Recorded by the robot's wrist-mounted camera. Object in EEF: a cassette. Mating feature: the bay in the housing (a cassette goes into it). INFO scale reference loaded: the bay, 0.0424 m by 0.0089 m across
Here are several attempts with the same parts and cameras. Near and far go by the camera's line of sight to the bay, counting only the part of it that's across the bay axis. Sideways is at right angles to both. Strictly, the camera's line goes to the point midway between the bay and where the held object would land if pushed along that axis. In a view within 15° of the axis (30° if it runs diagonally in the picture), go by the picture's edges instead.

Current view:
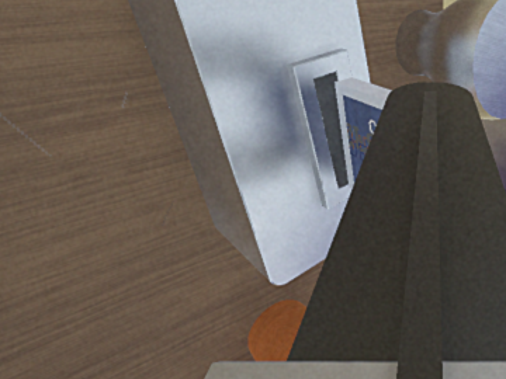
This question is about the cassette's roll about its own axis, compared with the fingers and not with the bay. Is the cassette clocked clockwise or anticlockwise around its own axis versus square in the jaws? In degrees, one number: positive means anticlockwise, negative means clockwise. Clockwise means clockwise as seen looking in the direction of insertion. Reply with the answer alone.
0
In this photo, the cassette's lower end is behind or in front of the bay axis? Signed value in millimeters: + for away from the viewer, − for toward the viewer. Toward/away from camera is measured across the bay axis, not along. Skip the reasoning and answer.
3
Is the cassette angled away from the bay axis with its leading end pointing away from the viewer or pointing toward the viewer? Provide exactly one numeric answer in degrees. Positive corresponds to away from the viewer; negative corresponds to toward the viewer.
-2
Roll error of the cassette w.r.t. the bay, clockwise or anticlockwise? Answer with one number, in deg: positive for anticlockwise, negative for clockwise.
-3

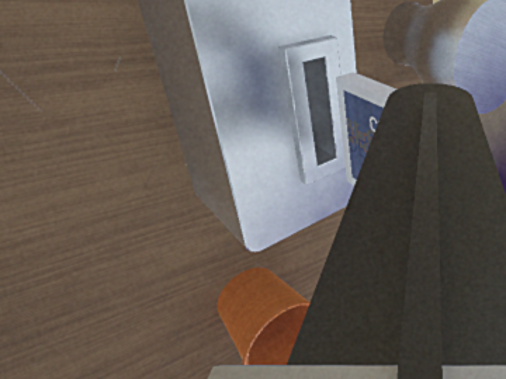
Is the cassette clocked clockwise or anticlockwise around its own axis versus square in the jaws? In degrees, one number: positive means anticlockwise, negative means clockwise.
0
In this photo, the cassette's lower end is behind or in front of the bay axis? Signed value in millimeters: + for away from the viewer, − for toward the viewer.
0
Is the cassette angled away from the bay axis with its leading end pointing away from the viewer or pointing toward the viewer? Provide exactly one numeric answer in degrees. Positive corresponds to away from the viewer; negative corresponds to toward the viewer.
0
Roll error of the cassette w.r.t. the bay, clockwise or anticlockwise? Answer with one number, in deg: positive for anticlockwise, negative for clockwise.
0

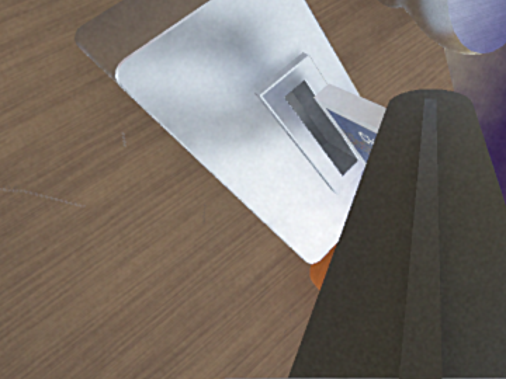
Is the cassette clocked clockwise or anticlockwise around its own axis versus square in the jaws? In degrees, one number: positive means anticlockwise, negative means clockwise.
28
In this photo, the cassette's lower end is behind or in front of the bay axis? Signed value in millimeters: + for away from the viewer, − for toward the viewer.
2
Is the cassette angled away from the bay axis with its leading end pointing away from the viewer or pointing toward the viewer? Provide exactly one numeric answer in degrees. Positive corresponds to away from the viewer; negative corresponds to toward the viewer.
0
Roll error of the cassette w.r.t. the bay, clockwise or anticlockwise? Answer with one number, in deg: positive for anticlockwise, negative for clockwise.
2

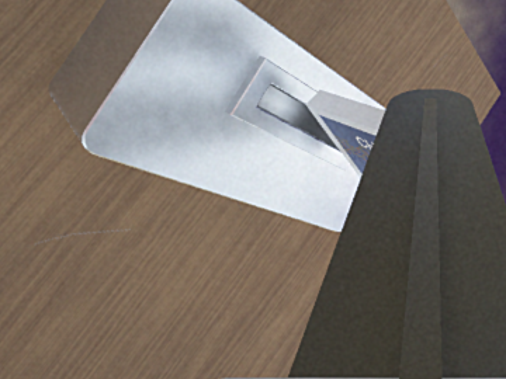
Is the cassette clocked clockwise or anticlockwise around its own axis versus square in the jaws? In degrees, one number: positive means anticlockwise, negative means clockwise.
27
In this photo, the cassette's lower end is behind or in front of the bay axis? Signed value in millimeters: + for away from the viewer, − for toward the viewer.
3
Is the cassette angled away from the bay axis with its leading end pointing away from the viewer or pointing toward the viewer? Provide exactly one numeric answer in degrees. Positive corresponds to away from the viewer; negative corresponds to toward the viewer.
-4
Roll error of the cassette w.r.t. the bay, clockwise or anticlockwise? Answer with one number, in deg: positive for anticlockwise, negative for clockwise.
-19

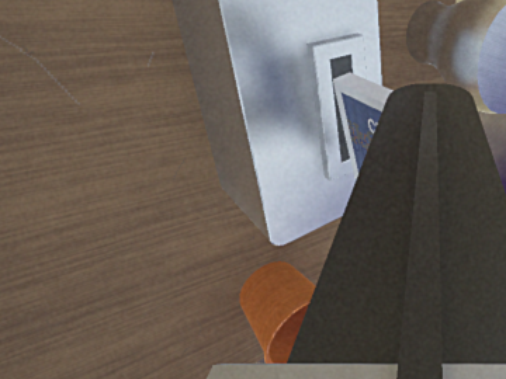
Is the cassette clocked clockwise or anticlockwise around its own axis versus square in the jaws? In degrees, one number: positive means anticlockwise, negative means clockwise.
6
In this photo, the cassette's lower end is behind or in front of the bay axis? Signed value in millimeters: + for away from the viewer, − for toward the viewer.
-4
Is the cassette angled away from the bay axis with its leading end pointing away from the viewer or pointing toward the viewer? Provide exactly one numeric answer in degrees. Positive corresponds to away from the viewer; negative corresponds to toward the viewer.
0
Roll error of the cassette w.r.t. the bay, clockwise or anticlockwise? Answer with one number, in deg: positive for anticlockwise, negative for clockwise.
6

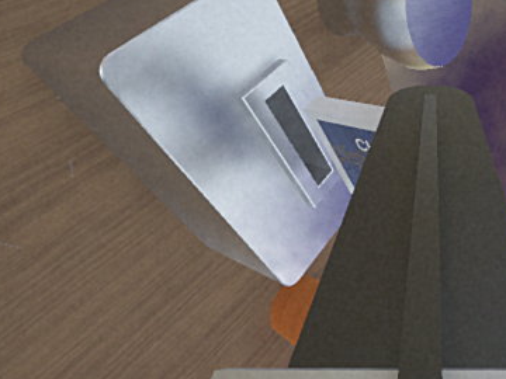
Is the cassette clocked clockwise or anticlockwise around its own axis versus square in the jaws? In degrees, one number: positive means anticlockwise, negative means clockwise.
19
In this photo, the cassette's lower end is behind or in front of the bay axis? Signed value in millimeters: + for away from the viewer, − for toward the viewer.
0
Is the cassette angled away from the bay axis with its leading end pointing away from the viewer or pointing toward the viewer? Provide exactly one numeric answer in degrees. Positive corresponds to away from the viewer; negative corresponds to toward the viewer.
0
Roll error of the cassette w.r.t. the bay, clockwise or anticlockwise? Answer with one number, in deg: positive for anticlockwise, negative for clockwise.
0

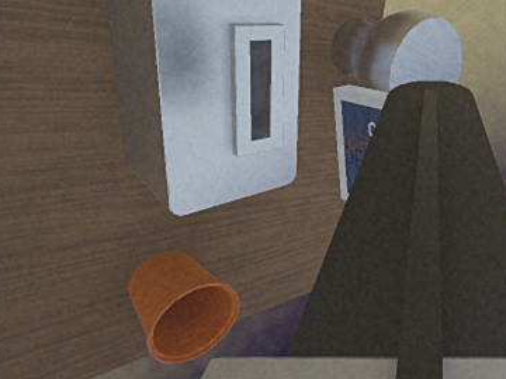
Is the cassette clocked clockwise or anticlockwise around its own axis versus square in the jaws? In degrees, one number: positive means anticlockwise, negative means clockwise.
-7
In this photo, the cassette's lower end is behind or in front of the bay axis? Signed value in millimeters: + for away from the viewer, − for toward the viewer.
4
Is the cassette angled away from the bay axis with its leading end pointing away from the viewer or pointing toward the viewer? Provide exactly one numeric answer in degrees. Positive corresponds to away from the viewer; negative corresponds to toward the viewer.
4
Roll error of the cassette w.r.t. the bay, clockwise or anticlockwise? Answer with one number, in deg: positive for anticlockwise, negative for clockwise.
3

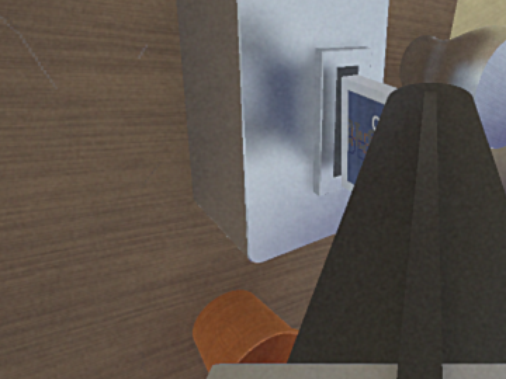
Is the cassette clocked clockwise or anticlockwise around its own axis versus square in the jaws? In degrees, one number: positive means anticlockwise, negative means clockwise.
-8
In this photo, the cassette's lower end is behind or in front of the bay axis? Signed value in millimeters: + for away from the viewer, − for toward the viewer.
-3
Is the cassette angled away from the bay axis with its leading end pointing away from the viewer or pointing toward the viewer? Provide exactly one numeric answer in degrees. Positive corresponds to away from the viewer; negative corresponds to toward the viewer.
0
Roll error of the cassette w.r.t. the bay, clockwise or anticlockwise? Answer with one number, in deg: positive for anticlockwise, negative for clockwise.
2
